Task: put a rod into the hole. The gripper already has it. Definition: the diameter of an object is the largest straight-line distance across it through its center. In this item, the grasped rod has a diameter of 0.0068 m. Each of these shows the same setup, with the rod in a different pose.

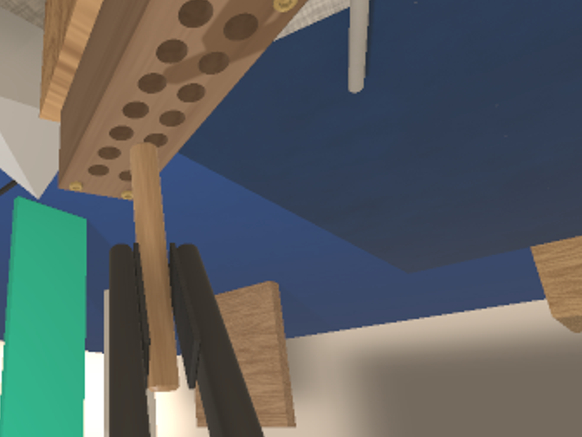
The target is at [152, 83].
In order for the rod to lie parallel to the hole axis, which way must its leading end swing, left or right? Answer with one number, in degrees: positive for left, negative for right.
-3

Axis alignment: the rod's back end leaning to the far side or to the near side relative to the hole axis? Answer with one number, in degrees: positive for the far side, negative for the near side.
0

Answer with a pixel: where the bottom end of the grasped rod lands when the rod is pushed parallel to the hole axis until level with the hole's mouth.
[141, 90]

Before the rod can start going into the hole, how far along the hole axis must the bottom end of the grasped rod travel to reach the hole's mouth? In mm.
17.5 mm

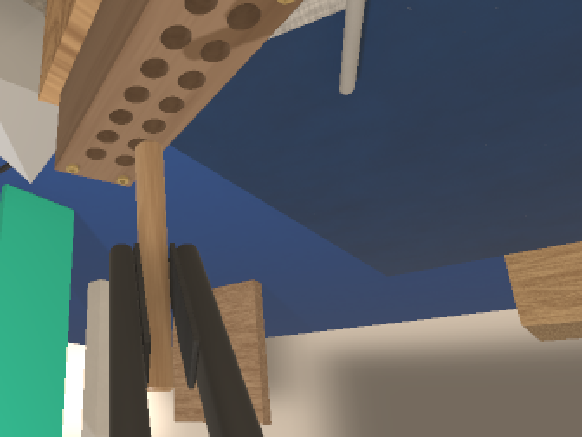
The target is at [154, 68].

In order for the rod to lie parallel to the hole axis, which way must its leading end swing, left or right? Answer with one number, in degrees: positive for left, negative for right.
-2

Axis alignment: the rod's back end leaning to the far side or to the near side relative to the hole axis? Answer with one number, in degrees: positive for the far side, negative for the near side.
1

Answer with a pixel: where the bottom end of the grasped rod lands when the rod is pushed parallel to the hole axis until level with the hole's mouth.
[148, 69]

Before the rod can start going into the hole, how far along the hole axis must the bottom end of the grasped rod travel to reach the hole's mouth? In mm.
23.3 mm

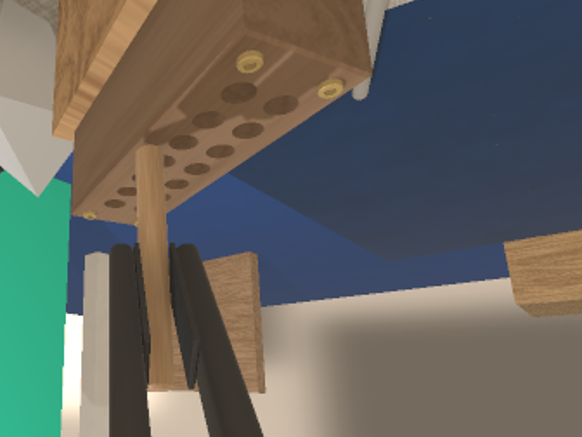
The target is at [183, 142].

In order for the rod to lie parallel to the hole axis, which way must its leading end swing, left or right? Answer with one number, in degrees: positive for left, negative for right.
-2

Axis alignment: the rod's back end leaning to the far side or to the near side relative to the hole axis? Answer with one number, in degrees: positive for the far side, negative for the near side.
-7

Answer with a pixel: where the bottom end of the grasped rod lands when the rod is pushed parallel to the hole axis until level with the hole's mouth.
[149, 140]

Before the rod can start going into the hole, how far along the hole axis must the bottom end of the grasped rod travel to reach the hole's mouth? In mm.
2.7 mm

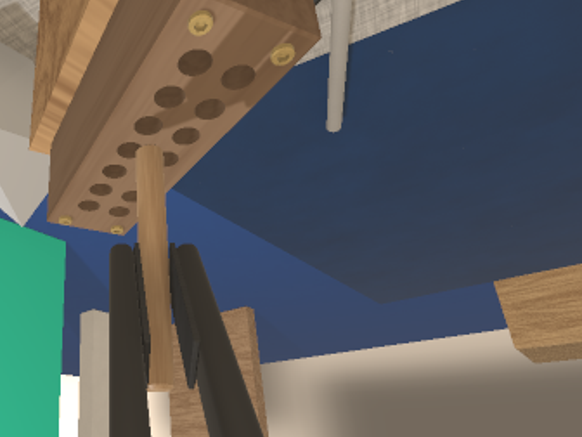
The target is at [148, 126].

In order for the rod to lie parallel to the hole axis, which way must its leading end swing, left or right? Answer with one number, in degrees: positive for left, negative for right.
0

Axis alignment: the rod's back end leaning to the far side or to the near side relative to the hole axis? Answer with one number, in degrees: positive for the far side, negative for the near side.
0

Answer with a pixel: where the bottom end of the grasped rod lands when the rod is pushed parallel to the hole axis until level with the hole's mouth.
[148, 126]

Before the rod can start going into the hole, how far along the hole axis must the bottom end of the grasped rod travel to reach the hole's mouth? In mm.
7.5 mm

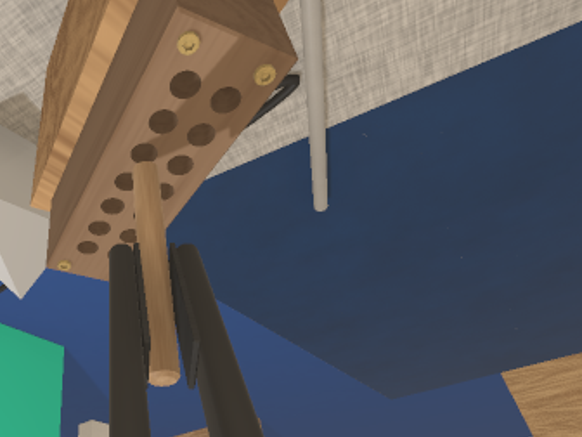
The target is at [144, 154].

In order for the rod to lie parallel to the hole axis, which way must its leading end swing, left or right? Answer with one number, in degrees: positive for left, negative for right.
0

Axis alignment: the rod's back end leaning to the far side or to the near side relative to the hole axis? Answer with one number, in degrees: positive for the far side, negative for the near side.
0

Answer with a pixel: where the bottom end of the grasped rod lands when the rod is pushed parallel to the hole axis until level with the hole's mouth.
[144, 154]

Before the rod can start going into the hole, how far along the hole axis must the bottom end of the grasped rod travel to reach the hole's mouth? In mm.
5.8 mm

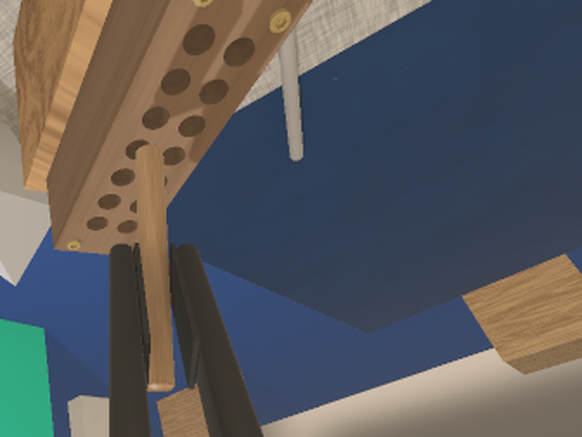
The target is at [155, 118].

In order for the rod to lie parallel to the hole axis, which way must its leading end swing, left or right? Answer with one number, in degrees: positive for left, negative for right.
11

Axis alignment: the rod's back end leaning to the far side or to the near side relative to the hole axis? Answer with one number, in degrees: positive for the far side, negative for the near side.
7

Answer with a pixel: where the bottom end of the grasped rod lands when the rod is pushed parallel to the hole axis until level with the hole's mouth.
[141, 122]

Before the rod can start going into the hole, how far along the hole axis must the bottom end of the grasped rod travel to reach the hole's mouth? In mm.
10.5 mm

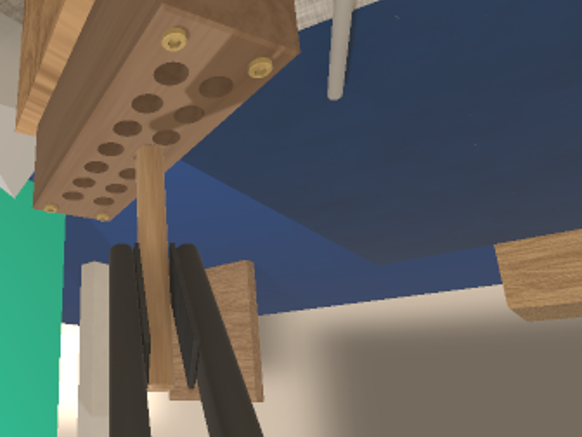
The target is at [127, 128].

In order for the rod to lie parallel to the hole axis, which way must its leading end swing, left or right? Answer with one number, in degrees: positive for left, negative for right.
-1

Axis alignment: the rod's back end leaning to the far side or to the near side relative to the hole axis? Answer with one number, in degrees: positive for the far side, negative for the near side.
-6

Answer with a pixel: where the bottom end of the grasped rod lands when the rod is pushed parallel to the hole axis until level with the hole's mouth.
[148, 129]

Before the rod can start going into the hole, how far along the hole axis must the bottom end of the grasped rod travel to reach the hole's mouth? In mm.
6.1 mm

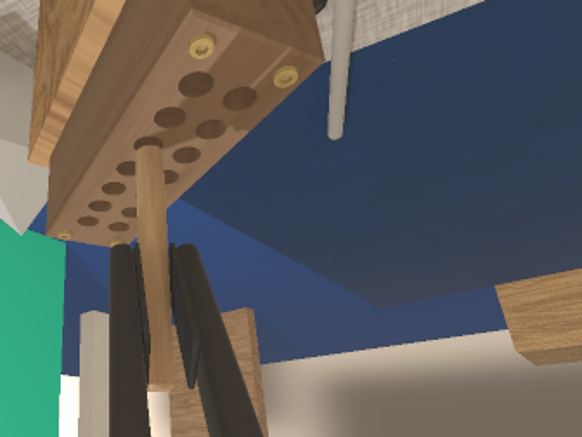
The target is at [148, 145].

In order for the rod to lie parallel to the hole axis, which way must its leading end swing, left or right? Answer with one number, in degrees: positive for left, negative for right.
0

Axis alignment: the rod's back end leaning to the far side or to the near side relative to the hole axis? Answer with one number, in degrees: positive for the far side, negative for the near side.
0

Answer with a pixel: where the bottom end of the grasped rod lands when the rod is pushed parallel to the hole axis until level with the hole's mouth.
[148, 145]

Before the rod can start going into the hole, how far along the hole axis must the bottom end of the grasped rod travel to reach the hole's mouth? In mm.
1.7 mm
